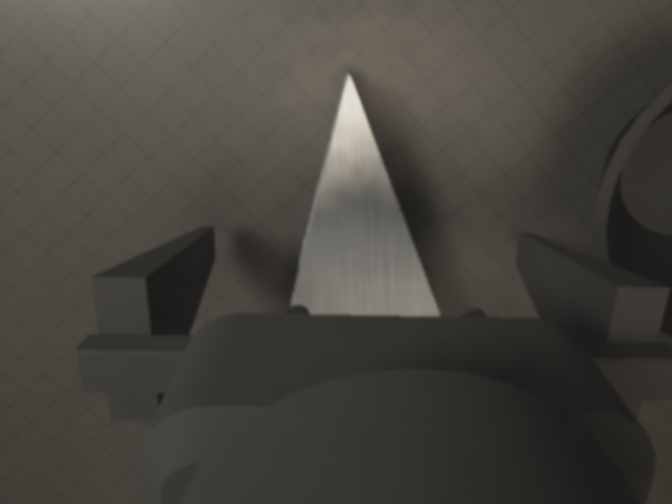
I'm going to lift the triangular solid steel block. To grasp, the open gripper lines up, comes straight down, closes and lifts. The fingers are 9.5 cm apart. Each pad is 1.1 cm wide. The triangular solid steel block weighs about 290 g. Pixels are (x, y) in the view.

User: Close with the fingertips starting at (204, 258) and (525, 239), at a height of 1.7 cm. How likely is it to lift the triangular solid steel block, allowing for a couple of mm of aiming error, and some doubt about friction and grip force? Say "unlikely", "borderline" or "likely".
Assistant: borderline
